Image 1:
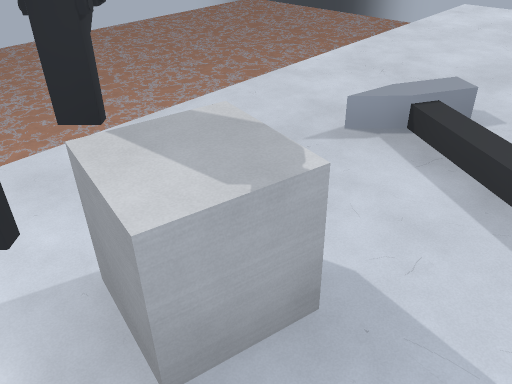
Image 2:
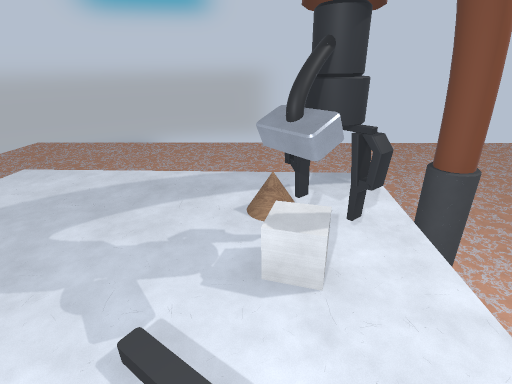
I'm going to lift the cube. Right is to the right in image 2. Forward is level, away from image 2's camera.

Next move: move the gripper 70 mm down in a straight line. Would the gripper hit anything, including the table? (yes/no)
yes
